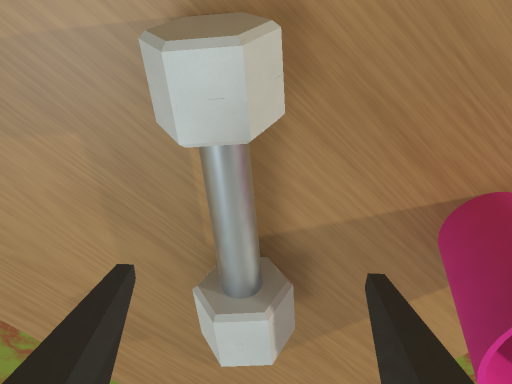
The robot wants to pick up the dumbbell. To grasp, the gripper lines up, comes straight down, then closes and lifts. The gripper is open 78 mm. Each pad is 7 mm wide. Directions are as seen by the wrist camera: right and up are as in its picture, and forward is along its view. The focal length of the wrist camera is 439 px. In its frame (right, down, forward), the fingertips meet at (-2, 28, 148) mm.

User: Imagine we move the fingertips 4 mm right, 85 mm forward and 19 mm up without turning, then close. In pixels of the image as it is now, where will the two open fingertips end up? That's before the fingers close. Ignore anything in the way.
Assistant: (187, 206) and (334, 211)

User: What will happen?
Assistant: It's held firmly, and lifts cleanly.

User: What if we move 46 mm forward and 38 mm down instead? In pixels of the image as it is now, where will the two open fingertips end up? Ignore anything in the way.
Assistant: (163, 338) and (339, 344)

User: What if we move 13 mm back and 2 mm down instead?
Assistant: (122, 286) and (377, 296)
